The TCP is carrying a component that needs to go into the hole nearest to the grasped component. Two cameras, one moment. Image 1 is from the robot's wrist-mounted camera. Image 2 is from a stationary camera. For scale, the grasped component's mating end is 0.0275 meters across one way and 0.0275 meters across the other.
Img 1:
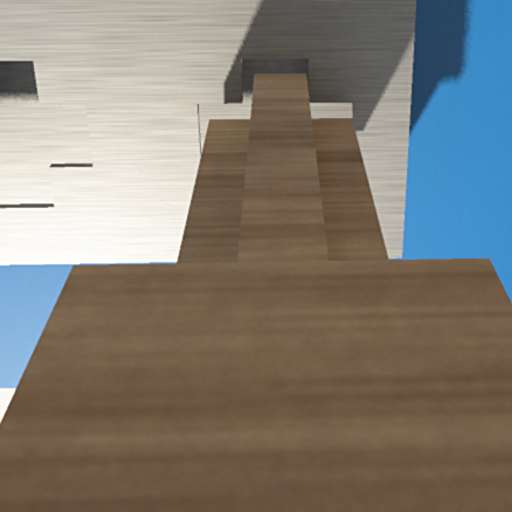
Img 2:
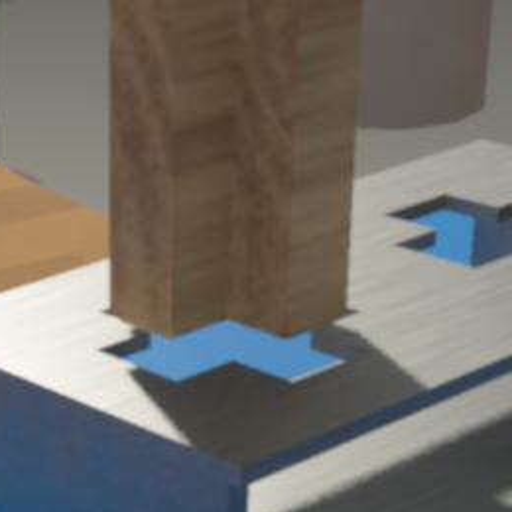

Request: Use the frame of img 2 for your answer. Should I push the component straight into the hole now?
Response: Yes. It's lined up and straight, so push it straight in.
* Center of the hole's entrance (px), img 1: [276, 134]
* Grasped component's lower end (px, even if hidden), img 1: [281, 140]
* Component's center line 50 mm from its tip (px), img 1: [283, 261]
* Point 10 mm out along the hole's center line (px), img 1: [276, 152]
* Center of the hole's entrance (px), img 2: [230, 330]
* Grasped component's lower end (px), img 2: [225, 303]
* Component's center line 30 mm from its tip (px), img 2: [231, 45]
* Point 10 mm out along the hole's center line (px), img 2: [232, 248]
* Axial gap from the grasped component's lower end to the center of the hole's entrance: 3.6 mm
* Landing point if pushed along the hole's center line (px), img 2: [224, 332]
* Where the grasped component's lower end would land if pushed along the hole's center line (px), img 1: [281, 134]
